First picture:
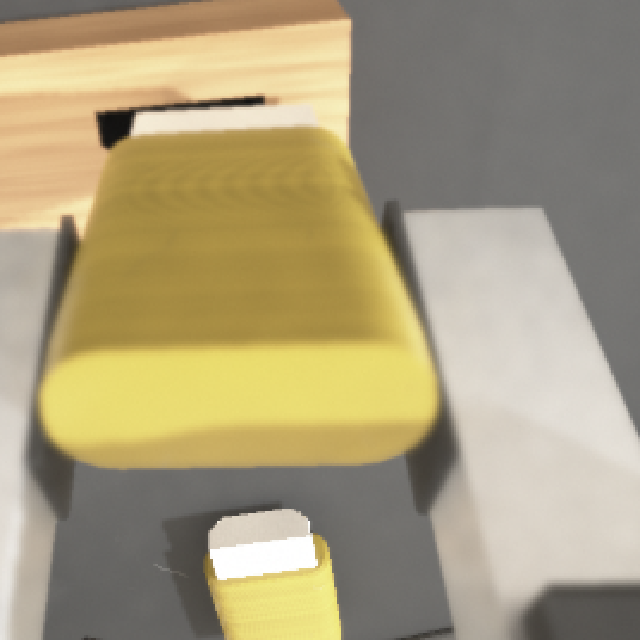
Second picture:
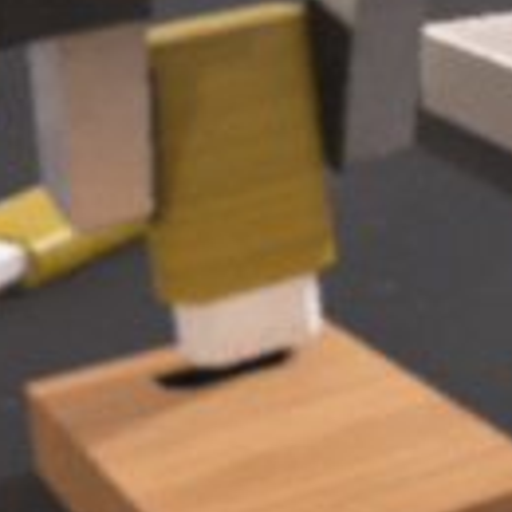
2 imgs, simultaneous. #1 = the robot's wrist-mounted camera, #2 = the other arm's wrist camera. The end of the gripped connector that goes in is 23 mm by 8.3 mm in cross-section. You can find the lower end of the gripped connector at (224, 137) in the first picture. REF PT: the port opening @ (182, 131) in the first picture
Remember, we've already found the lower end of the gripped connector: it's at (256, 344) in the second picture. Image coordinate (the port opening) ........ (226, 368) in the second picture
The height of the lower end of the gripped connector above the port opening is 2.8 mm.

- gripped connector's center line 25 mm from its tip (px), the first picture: (228, 228)
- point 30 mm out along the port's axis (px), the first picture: (188, 253)
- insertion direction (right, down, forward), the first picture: [-0.01, -0.55, 0.83]
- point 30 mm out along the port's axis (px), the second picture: (212, 191)
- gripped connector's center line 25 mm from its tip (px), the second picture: (235, 198)
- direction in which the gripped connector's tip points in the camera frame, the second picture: [0.11, 0.91, 0.40]
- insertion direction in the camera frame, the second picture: [0.04, 0.91, 0.42]
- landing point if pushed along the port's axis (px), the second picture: (257, 360)
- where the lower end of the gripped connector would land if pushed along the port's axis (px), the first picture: (223, 128)
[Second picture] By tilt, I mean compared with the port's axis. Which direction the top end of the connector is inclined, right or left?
It is inclined to the left.
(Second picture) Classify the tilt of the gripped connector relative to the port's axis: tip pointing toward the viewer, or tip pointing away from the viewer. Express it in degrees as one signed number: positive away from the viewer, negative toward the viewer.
-1.4
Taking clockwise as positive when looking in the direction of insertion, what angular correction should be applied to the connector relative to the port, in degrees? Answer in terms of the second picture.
-1.8°
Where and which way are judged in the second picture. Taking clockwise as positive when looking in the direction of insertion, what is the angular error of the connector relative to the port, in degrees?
1.8°
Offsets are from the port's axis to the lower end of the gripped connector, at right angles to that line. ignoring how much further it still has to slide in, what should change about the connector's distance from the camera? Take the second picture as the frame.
make it closer
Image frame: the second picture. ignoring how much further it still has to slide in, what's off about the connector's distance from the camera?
it's too far
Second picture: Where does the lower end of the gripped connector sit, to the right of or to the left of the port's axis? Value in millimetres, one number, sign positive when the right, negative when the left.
5.1
